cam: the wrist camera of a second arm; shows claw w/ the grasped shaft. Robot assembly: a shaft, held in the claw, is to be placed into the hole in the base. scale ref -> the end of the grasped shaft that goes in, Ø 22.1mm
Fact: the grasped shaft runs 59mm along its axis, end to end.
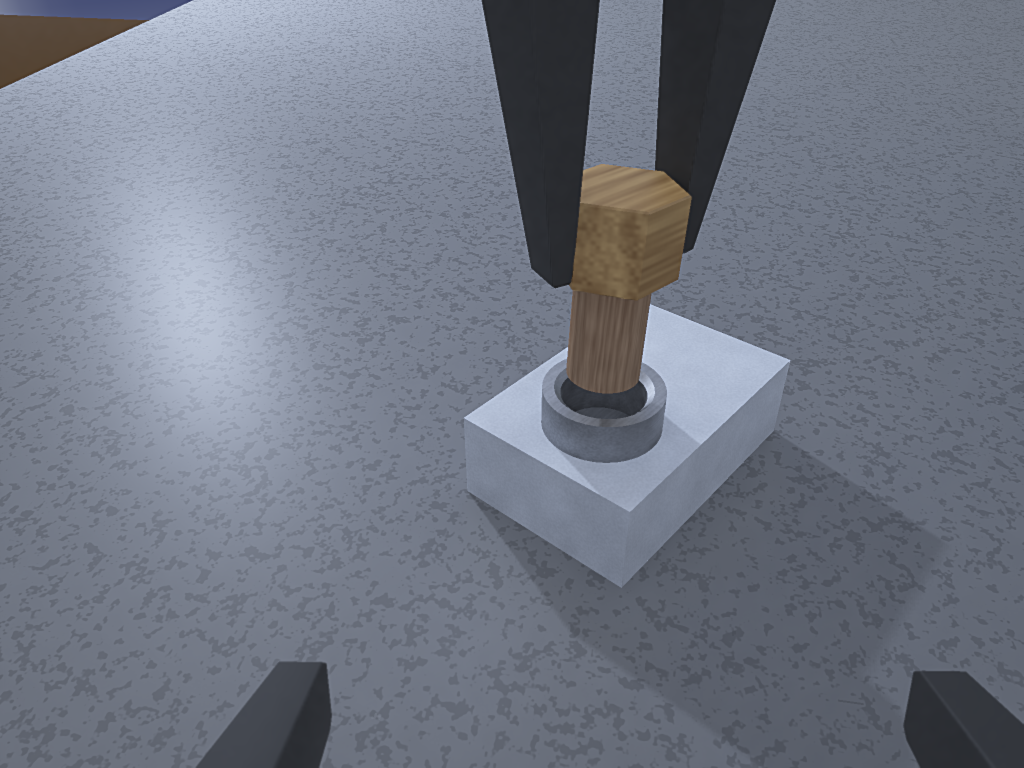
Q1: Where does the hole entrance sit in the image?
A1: [604, 387]
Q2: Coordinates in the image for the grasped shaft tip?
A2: [602, 372]
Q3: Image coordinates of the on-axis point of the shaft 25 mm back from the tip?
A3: [611, 299]
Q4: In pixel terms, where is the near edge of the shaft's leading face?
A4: [601, 393]
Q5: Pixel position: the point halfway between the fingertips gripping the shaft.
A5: [613, 262]
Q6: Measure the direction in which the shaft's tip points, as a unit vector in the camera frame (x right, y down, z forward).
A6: [-0.03, 0.82, 0.57]
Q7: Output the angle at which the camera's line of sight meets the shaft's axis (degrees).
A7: 57
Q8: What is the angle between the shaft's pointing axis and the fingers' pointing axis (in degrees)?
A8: 3
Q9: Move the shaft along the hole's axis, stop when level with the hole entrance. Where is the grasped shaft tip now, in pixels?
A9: [601, 393]
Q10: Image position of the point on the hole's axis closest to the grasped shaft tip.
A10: [605, 367]
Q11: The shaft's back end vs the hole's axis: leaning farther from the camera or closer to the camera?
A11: farther
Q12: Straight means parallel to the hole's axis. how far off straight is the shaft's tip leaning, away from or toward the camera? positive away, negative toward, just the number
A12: -2°
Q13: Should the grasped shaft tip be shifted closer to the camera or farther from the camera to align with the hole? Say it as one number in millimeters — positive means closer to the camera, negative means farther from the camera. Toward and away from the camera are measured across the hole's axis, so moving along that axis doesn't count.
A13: -2.8
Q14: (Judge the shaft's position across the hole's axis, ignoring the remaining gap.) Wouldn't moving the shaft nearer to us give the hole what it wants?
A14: No
